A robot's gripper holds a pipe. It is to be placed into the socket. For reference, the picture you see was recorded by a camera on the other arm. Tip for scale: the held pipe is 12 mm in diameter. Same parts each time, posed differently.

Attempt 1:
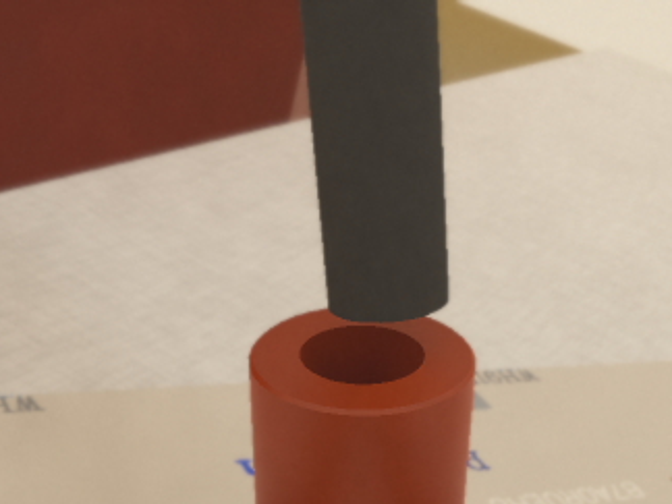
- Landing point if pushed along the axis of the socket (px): (387, 343)
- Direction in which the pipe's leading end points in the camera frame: [0.09, 0.88, 0.47]

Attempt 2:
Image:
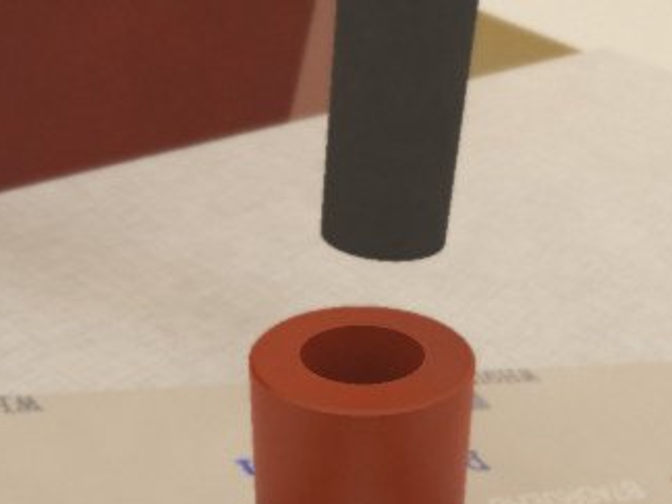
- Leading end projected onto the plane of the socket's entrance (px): (379, 343)
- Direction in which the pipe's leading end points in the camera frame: [-0.07, 0.81, 0.58]

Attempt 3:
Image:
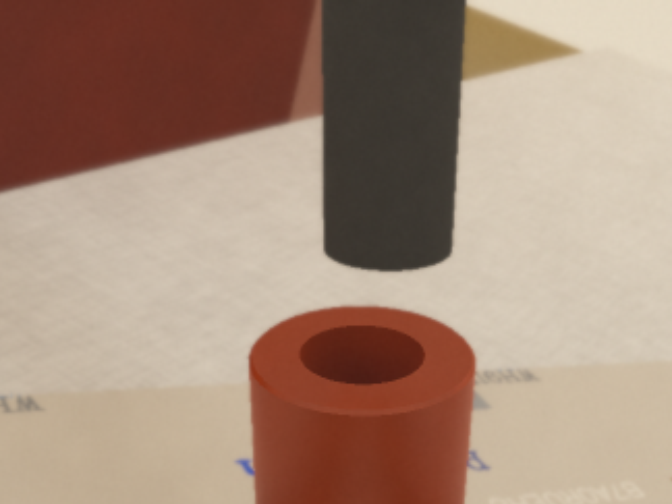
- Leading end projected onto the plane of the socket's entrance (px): (384, 357)
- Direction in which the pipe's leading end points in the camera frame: [0.00, 0.85, 0.53]

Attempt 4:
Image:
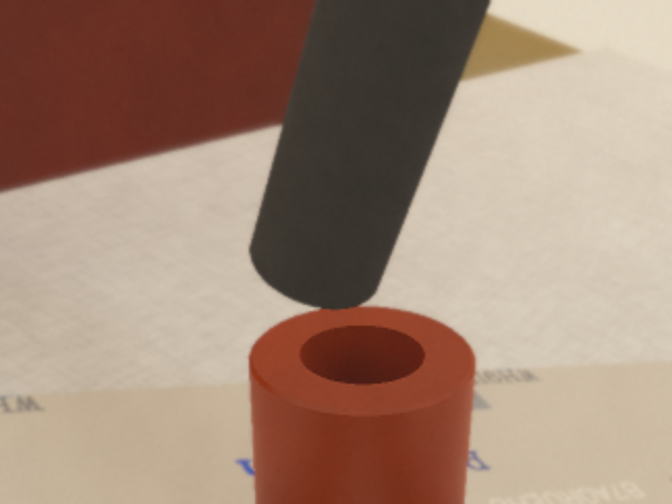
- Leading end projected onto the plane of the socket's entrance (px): (316, 386)
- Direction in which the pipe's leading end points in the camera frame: [-0.26, 0.61, 0.74]
